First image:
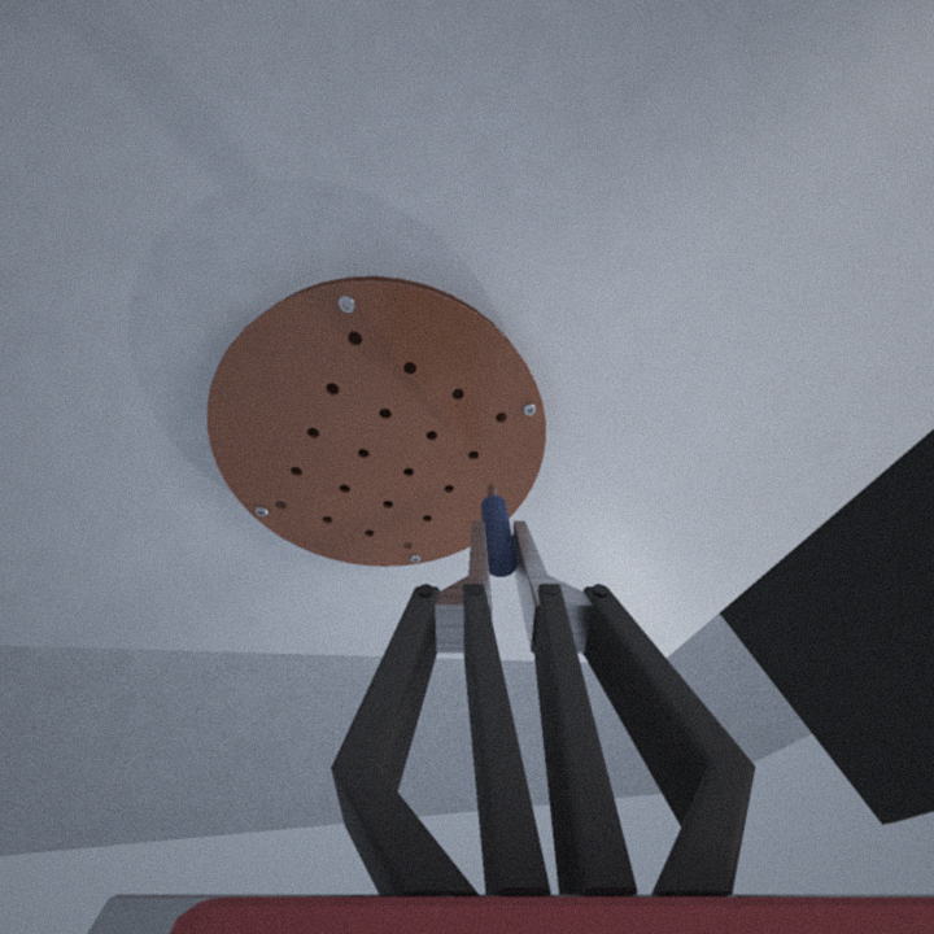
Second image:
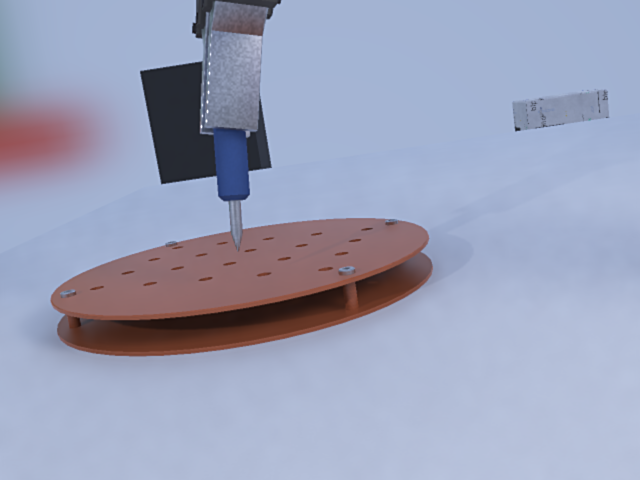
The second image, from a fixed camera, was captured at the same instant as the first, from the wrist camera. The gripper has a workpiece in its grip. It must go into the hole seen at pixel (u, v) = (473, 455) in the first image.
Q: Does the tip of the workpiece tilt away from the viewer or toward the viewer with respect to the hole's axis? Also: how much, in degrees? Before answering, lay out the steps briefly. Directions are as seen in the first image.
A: Tip at (490, 482)
50 mm back along its center line: (498, 543)
If it were straight, that would be at (511, 553)
The difference has a component of 11.2 px toward the viewer
At about 1.54 px/mm, that's 11.2 / 1.54 = 7.3 mm
Its rear end leans asin(7.3 / 50) = 8° that way, so its tip points away from the viewer
So: 8° away
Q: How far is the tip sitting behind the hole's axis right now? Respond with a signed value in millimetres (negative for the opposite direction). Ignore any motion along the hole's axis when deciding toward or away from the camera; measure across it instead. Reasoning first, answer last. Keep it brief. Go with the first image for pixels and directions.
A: The first image: tip at (490, 482), hole at (473, 455)
The second image: tip at (238, 251), hole at (264, 274)
Let g be the gap along the axis, d the offset away from the first image's camera, and s the offset to the right in the first image
s ≈ 4.8 mm
In the first image it looks 16.8 mm out along the axis: 0.57 g + 0.82 d - 0.02 s = 16.8
In the second image it looks 10.6 mm out along the axis: 0.98 g - 0.09 d - 0.19 s = 10.6
Solving: g = 12.8 mm, d = 11.7 mm
So: +11.7
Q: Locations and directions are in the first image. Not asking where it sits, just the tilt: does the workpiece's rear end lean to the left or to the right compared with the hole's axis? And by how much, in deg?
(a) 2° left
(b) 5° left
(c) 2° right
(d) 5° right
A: b
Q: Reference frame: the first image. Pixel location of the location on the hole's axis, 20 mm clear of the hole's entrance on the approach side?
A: (479, 477)
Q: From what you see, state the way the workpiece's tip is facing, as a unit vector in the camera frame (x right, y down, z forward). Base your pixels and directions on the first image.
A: [0.00, -0.50, 0.87]
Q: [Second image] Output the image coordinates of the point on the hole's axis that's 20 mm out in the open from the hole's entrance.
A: (256, 226)
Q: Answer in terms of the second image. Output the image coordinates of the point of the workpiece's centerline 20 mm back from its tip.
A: (234, 200)
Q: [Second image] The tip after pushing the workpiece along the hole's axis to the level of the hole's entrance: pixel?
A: (243, 282)
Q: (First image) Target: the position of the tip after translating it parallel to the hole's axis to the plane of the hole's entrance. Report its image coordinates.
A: (486, 469)
